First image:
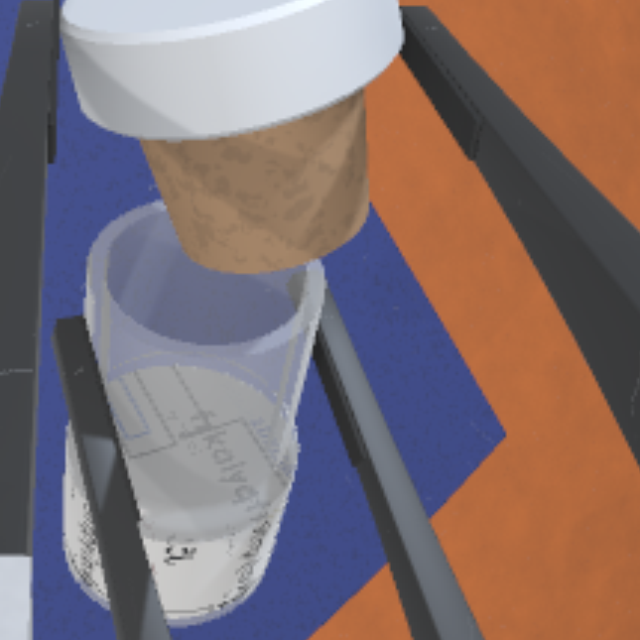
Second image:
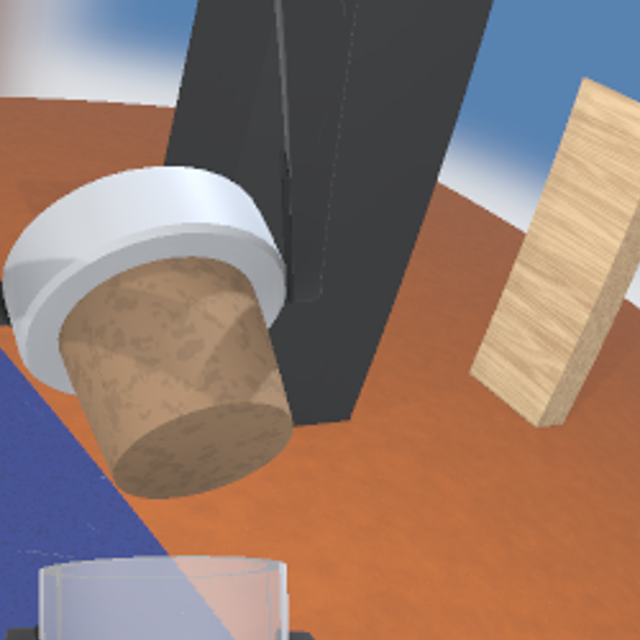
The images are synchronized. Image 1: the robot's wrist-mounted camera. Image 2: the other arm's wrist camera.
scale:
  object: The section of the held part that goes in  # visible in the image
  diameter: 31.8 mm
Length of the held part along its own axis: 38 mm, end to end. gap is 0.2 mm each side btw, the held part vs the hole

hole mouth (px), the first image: (206, 271)
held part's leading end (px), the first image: (274, 219)
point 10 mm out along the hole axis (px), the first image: (213, 222)
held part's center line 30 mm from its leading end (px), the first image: (232, 26)
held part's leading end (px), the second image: (204, 454)
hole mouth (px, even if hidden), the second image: (162, 569)
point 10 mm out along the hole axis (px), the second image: (160, 504)
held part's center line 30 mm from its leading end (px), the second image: (147, 295)
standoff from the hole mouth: 16.0 mm
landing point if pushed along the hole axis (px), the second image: (208, 563)
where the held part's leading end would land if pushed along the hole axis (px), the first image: (260, 298)
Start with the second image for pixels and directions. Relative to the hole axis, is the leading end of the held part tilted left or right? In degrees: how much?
right, 14°
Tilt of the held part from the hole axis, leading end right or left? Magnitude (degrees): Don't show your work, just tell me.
right, 14°
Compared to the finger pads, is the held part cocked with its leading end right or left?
right
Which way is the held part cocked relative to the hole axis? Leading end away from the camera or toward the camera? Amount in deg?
toward, 14°
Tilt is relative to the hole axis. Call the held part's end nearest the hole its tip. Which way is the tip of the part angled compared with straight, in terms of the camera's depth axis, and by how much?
Toward the camera, 14°
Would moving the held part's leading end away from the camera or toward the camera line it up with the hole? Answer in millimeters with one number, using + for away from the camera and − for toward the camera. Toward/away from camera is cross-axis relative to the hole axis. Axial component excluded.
7.2
